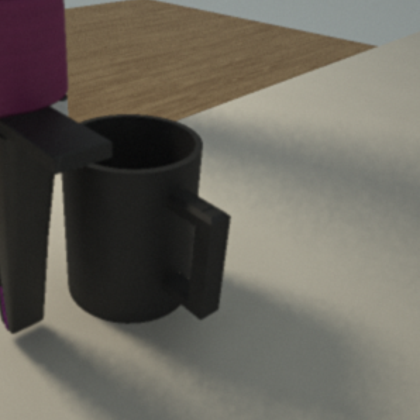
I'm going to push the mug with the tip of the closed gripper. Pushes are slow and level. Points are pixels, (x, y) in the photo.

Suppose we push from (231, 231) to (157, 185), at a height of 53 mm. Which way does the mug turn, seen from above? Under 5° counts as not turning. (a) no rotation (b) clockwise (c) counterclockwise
c
